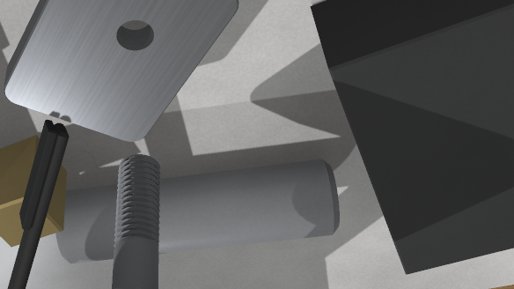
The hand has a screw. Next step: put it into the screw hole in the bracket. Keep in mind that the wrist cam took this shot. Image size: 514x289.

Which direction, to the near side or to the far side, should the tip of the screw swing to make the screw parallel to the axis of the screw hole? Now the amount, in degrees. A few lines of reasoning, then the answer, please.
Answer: If it were straight, the screw would be seen about 48° from end-on
It's seen about 49° from end-on
Its tail end leans 49 - 48 = 1° to the far side, so its tip points to the near side
Answer: far side, 1°
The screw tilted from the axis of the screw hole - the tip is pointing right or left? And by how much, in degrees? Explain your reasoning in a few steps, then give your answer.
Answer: Tip at [139, 166]
20 mm back along its center line: [136, 254]
If it were straight, that would be at [142, 252]
The difference has a component of 5.9 px left
At about 5.8 px/mm, that's 5.9 / 5.8 = 1.0 mm
Its tail end leans asin(1.0 / 20) = 3° that way, so its tip points right
Answer: right, 3°
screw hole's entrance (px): [135, 35]
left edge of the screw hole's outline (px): [116, 36]
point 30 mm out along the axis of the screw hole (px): [137, 129]
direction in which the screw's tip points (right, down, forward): [0.05, -0.75, 0.65]
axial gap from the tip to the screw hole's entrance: 40.9 mm
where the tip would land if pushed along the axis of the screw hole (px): [135, 33]
